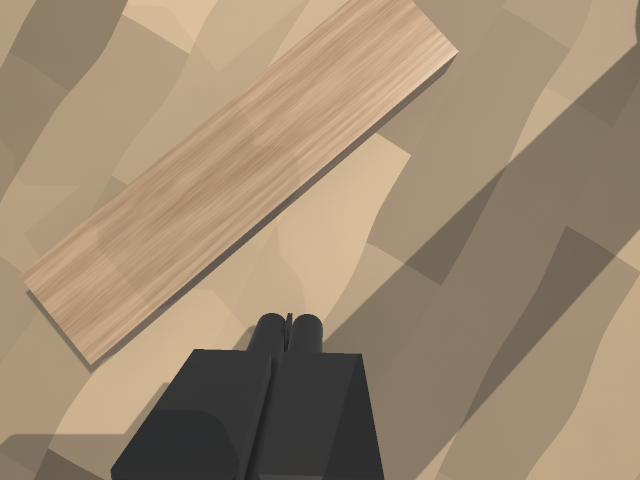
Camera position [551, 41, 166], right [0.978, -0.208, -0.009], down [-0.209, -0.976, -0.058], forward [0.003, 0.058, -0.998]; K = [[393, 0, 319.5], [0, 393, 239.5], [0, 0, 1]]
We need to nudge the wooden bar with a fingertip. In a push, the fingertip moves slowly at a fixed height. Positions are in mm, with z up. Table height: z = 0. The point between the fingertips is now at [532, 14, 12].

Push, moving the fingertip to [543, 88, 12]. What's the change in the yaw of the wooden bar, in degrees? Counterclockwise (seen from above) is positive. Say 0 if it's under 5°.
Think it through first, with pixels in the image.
The push goes from [289, 341] to [280, 150].
In the image, it goes mostly up.
The center of mass is at [245, 167].
The push's line passes right of the center of mass.
Pushing up, right of the center of mass, turns it counterclockwise.
Answer: 7
